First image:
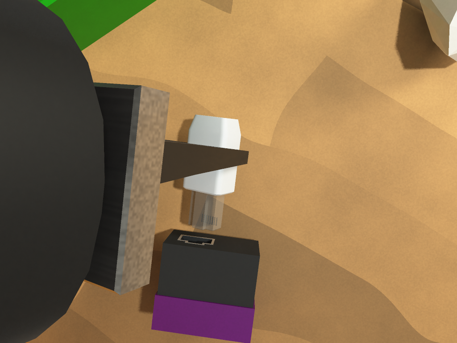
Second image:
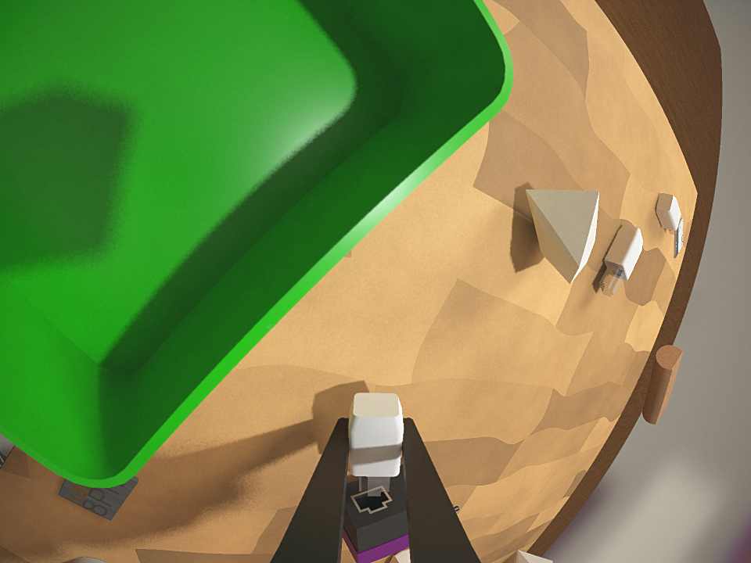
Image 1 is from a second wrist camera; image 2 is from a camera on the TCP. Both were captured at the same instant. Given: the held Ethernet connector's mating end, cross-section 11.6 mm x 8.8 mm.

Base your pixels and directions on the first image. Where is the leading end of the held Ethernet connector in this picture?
(204, 226)
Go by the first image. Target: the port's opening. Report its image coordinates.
(196, 239)
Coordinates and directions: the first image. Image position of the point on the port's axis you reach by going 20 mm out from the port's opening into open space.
(202, 190)
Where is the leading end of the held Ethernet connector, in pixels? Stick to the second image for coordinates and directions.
(374, 485)
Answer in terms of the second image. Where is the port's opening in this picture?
(371, 498)
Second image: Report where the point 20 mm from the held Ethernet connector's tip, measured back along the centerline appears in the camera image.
(375, 453)
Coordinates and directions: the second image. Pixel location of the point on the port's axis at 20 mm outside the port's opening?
(370, 467)
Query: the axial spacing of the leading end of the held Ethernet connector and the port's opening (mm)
5.2
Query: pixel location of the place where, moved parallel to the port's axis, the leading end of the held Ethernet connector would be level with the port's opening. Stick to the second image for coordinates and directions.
(374, 493)
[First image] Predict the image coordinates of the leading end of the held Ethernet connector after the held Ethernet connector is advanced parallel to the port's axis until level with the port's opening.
(202, 238)
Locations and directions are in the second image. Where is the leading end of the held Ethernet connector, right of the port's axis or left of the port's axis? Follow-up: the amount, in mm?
1.2 mm right
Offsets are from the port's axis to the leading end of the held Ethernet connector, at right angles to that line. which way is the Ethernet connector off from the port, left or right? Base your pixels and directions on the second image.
right
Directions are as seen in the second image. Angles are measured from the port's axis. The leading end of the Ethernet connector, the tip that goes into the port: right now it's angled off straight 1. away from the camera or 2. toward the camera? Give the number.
1
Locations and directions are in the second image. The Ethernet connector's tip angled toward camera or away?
away
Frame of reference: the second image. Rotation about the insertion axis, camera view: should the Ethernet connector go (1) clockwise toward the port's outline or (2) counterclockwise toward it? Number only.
2
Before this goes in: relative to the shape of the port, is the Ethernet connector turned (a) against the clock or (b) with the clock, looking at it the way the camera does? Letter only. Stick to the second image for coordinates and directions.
b
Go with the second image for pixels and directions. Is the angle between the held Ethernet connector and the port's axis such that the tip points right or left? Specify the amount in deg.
1.0° left
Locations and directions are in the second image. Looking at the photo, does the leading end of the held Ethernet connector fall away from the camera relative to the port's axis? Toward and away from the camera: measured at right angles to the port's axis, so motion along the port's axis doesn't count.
Yes
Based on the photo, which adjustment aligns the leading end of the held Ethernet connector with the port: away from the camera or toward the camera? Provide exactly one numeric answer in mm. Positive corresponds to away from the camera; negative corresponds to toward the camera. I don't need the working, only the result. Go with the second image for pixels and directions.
-3.0
